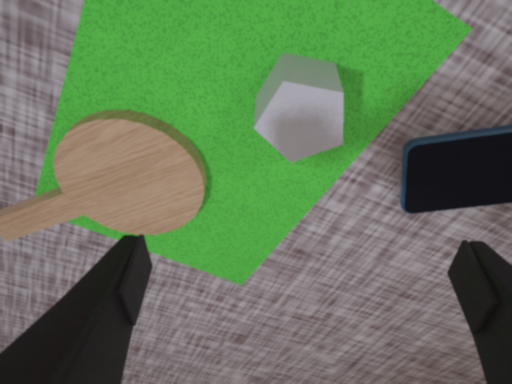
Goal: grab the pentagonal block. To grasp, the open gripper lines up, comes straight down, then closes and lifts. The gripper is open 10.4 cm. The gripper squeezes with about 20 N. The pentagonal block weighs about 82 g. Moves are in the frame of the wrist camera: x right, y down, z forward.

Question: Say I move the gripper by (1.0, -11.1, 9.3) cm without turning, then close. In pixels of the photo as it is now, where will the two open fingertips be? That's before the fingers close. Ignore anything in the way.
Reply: (209, 36) and (391, 36)

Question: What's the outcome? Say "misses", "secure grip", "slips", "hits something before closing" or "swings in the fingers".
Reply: misses

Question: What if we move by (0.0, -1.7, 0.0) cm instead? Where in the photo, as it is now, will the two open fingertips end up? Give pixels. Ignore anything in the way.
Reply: (148, 202) and (453, 207)

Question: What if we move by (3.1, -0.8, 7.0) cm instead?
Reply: (244, 215) and (446, 218)
